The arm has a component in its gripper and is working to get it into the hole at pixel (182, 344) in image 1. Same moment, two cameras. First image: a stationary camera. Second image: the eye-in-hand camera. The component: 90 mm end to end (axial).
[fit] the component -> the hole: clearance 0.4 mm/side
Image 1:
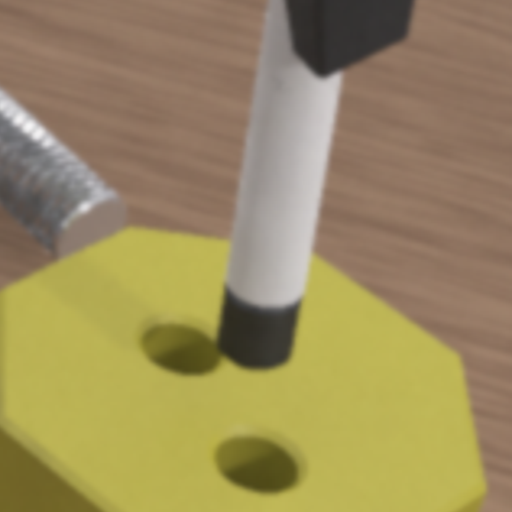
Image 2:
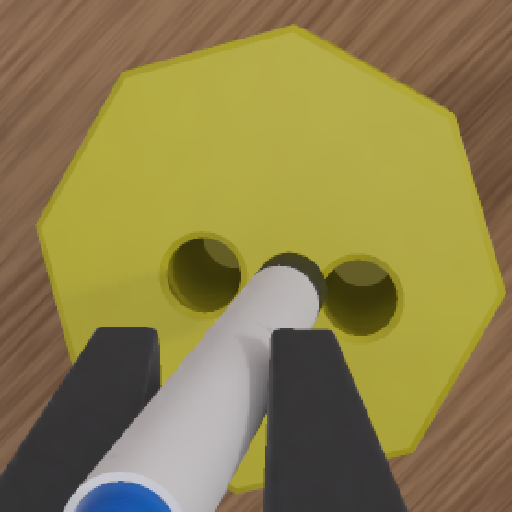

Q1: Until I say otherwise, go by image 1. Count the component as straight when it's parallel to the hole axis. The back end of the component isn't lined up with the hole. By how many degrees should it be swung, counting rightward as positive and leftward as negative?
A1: +4.5°
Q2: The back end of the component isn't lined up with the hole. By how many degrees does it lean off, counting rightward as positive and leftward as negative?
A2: -4.5°
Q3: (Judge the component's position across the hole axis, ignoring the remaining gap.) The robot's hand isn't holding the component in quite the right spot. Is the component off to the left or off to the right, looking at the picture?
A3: It's off to the right.
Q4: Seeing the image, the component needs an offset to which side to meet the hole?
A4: The left
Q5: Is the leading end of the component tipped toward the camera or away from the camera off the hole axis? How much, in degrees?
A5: toward, 1.4°
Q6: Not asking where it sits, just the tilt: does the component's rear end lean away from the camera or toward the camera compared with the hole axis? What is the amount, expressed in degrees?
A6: away, 1.4°
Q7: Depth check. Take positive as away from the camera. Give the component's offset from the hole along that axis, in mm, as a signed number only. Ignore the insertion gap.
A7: -8
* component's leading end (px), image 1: (252, 353)
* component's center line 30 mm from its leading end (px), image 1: (293, 108)
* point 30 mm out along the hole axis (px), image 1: (239, 117)
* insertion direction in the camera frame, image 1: [-0.08, 0.83, 0.55]
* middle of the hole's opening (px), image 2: (203, 276)
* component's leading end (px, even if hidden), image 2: (291, 286)
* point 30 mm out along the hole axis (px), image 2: (167, 321)
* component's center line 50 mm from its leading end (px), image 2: (208, 411)
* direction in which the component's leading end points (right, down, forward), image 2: [0.21, -0.01, 0.98]
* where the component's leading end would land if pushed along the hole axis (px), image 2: (295, 276)
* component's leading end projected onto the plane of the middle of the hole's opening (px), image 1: (238, 408)
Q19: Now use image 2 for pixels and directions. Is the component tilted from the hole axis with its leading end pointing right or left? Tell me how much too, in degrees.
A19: right, 4.1°
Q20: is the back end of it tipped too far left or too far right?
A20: left
